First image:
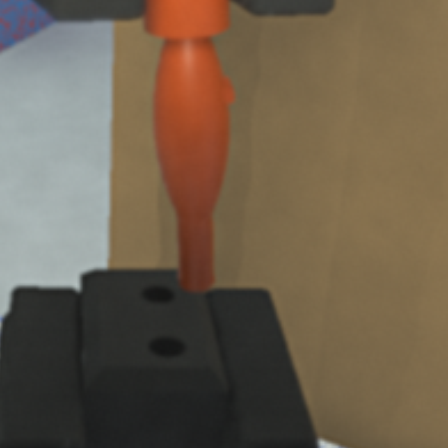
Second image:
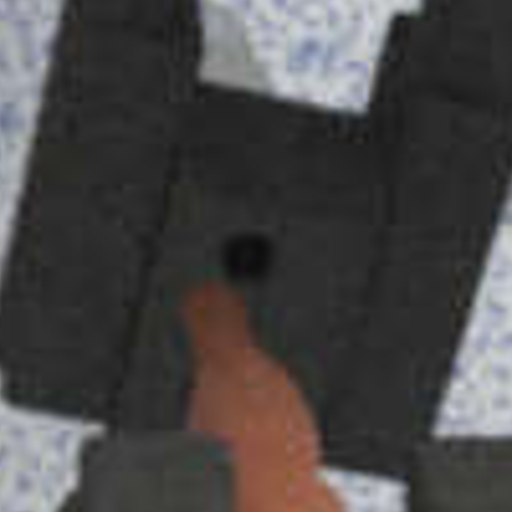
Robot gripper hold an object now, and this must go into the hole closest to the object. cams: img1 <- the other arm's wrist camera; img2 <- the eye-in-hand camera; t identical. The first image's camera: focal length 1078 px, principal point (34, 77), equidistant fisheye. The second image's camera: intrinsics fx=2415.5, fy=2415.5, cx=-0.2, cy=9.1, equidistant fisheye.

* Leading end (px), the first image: (196, 283)
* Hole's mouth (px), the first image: (167, 347)
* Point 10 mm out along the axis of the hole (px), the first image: (174, 260)
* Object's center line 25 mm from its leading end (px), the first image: (187, 42)
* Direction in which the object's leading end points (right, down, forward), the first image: [0.09, 0.94, 0.33]
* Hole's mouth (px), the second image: (248, 258)
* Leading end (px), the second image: (213, 307)
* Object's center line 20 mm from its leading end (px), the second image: (261, 469)
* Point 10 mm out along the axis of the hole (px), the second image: (254, 329)
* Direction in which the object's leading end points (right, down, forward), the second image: [-0.06, -0.35, 0.94]
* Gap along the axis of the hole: 7 mm
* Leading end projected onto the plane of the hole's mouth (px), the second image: (210, 257)
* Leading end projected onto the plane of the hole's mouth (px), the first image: (191, 344)

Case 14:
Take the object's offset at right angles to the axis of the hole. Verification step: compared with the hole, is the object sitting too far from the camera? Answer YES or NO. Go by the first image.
YES

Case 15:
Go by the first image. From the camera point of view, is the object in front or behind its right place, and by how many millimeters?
Behind, 1 mm

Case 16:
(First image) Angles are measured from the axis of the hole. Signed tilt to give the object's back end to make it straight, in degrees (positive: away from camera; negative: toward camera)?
+2°

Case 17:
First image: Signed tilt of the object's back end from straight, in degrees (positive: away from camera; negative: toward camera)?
-2°

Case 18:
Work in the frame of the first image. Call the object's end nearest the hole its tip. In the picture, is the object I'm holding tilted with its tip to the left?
No

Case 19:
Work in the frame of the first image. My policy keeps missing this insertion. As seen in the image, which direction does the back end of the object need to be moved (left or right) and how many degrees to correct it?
Right, 6 degrees

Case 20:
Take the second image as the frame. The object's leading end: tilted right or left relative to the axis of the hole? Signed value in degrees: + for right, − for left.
-6

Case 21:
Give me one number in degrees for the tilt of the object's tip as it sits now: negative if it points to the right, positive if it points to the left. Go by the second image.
+6°
